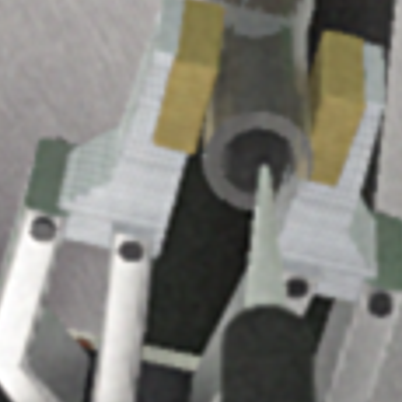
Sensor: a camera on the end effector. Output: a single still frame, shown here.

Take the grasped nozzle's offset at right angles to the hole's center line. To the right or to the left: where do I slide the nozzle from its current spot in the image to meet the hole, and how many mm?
To the left, 0.9 mm
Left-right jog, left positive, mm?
0.9 mm
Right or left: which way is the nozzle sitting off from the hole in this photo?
right
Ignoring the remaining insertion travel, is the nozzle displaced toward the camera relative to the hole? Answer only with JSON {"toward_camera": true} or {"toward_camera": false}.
{"toward_camera": true}
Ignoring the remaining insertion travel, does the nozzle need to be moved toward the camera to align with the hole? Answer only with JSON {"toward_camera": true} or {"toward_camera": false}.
{"toward_camera": false}
